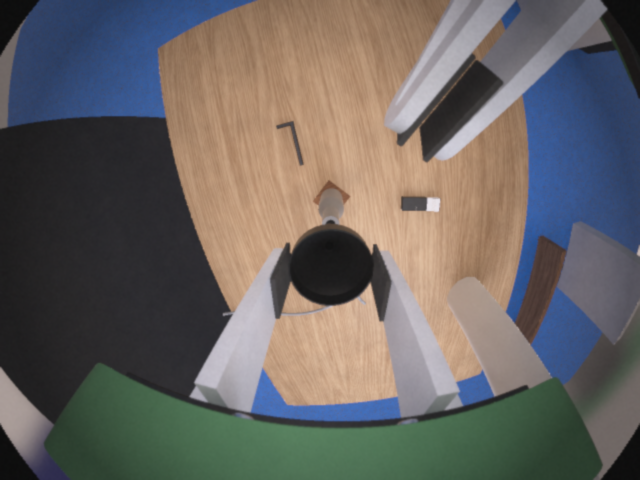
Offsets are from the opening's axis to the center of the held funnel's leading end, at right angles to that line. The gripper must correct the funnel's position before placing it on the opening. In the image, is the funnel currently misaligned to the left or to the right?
To the left

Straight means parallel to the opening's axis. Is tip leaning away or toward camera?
away

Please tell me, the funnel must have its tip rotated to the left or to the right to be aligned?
To the right.

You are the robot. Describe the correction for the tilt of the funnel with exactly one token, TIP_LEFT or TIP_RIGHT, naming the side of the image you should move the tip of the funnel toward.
TIP_RIGHT
